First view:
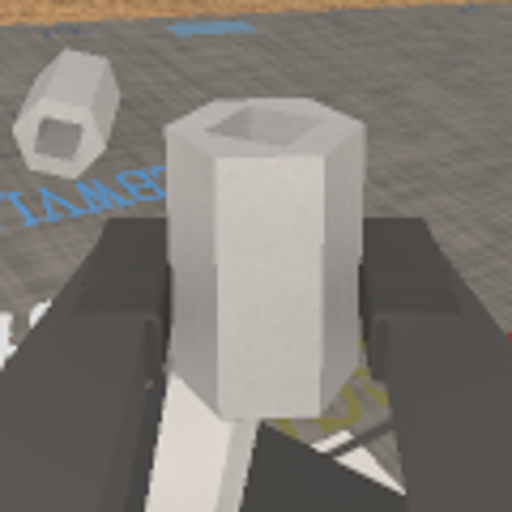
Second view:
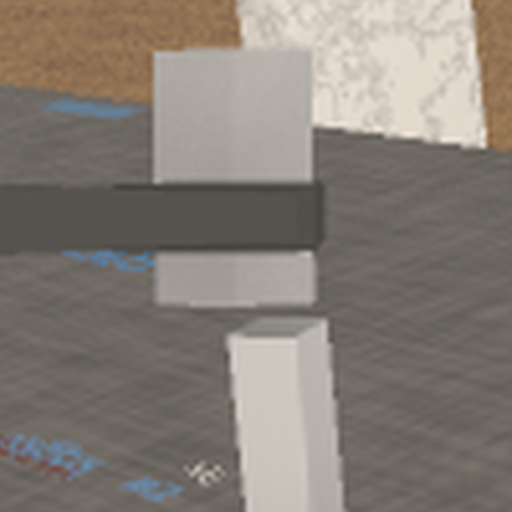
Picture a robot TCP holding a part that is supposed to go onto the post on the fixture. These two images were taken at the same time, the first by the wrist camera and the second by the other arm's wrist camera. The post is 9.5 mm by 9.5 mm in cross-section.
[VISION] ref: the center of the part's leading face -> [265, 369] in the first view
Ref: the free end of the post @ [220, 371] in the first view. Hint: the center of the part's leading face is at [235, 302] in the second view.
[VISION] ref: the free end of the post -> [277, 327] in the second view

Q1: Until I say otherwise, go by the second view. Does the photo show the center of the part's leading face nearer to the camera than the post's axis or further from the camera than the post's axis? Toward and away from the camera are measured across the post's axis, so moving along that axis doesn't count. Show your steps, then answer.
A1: The second view: leading end at [235, 302], post at [277, 327]
The first view: leading end at [265, 369], post at [220, 371]
Let g be the gap along the axis, d the offset away from the second view's camera, and s the offset to the right in the second view
s ≈ -4.8 mm
In the second view it looks 3.5 mm out along the axis: 0.97 g + 0.24 d = 3.5
In the first view it looks 5.1 mm across the axis (right is positive): -0.99 d - 0.14 s = 5.1
Solving: g = 4.7 mm, d = -4.5 mm
Answer: nearer

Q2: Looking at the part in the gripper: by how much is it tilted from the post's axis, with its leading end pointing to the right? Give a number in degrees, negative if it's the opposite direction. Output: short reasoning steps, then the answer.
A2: Leading end at [235, 302]
20 mm back along its center line: [233, 136]
If it were straight, that would be at [218, 139]
The difference has a component of 15.2 px to the right
At about 8.35 px/mm, that's 15.2 / 8.35 = 1.8 mm
Its rear end leans asin(1.8 / 20) = 5° that way, so its leading end points to the left
Answer: -5

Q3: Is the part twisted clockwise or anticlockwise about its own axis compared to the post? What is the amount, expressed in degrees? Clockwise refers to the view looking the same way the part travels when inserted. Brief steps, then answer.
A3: Across its leading end, its midline runs from [164, 300] to [308, 303]
Matched to the post, that would run from [163, 300] to [309, 303]
So it's rolled about 1° clockwise
Answer: 1° clockwise

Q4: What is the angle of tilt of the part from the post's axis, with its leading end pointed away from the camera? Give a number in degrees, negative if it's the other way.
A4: -10
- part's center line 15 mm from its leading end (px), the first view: [265, 251]
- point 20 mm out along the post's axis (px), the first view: [249, 229]
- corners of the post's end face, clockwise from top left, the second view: [225, 336], [261, 316], [328, 318], [293, 338]
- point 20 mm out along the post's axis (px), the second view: [261, 167]
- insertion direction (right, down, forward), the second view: [0.11, 0.96, 0.27]
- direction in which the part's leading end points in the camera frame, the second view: [0.01, 0.99, 0.10]
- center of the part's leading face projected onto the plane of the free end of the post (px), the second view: [239, 339]
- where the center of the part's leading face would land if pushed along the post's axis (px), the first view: [258, 402]

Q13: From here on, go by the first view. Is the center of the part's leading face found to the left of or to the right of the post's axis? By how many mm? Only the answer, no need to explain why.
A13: 5.2 mm right
